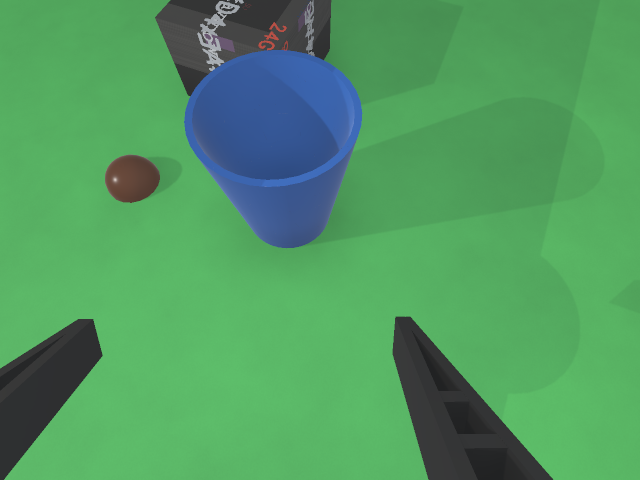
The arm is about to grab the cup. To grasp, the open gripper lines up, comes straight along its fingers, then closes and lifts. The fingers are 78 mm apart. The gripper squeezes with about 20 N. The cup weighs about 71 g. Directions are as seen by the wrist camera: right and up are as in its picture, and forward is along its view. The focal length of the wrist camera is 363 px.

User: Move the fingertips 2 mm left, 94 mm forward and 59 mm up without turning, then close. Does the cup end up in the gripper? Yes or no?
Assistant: Yes
